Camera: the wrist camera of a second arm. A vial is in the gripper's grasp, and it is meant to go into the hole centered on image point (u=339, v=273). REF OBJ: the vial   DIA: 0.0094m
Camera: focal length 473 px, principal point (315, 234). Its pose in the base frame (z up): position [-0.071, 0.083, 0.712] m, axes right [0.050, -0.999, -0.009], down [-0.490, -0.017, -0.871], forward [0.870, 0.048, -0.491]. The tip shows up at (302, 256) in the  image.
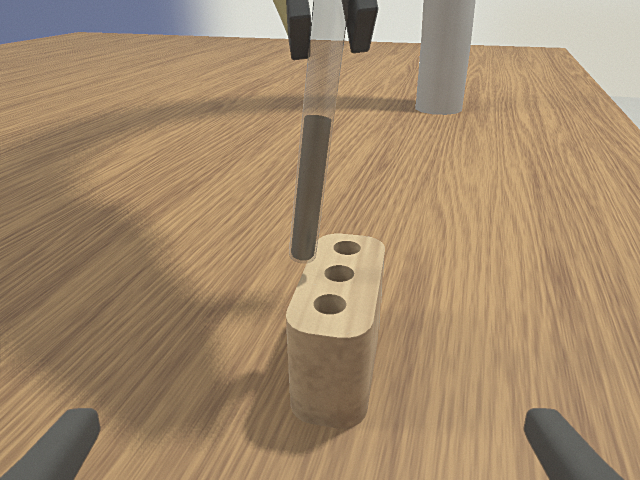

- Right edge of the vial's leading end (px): (314, 258)
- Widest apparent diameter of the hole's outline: 30 px
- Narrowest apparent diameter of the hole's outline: 17 px
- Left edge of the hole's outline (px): (324, 273)
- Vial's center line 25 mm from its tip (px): (309, 189)
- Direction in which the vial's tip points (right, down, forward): [-0.11, 0.87, 0.48]
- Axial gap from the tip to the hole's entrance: 7.8 mm
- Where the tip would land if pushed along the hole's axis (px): (302, 275)
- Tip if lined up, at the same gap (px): (339, 254)

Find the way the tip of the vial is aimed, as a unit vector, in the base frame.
[-0.02, 0.12, -0.99]

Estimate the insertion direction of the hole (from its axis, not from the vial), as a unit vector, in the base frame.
[0.00, 0.00, -1.00]

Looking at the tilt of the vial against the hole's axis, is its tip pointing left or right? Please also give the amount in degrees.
7 deg left

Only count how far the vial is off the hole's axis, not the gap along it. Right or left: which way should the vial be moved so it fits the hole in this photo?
right

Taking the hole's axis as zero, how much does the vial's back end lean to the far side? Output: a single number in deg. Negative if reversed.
1
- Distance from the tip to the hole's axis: 12.8 mm
